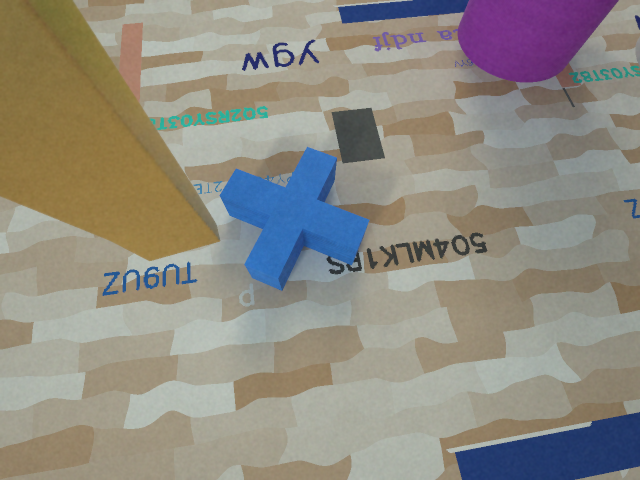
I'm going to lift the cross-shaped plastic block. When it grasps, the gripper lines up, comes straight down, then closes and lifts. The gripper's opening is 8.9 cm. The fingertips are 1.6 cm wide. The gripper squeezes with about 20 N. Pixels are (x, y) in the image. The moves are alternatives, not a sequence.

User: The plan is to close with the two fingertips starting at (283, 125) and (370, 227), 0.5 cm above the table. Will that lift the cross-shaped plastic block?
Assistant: No.

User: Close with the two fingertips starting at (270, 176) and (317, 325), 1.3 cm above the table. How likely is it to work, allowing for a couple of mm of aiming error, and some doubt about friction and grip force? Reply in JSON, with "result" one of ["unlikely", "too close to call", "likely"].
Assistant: {"result": "too close to call"}

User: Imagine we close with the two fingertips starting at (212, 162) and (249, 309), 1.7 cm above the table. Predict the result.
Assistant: It slips out as the fingers close.

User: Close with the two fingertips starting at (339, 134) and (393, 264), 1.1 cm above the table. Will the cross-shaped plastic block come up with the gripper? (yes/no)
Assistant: no

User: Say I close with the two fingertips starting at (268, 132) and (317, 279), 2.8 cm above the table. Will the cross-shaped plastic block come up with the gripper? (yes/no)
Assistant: no

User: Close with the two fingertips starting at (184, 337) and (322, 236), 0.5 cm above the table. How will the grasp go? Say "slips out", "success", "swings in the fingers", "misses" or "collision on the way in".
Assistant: collision on the way in

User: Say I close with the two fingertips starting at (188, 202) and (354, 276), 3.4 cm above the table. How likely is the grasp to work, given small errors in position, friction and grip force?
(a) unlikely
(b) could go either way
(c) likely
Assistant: a
